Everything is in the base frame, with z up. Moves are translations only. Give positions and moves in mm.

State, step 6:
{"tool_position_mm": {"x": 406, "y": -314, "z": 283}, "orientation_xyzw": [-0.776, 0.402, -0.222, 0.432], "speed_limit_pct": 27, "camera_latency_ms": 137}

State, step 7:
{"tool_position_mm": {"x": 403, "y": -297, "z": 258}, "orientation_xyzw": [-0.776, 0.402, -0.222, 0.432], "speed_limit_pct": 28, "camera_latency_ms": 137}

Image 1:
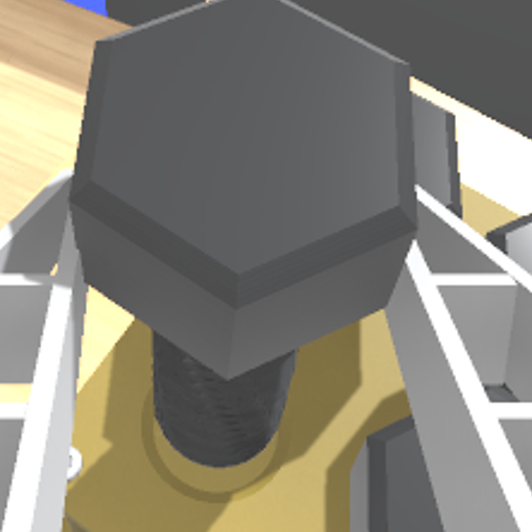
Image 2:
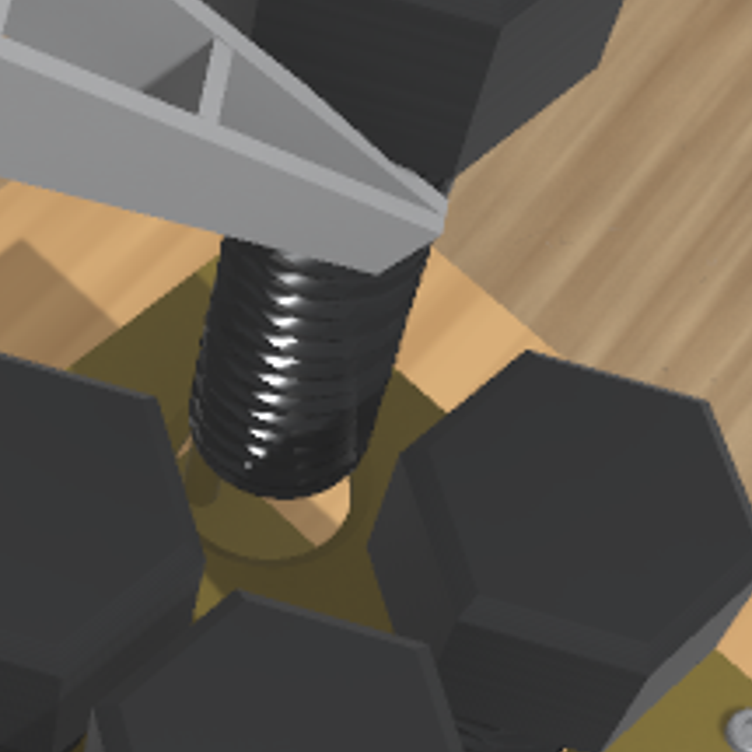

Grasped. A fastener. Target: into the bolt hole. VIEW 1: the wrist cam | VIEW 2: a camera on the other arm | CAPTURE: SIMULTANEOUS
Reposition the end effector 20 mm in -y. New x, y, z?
{"x": 403, "y": -317, "z": 258}
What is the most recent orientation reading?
[-0.776, 0.402, -0.222, 0.432]
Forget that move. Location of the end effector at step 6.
{"x": 406, "y": -314, "z": 283}
